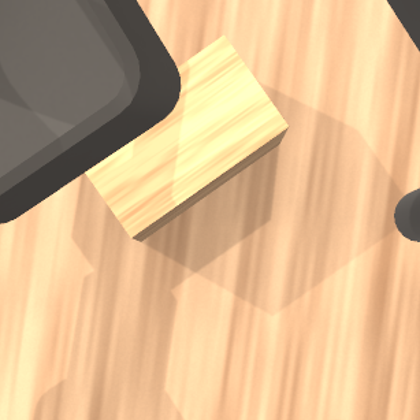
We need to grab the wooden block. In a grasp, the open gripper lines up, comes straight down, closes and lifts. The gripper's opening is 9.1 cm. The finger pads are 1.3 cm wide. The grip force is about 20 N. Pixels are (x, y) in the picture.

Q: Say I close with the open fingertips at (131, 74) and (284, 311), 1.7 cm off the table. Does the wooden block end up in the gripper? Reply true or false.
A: true
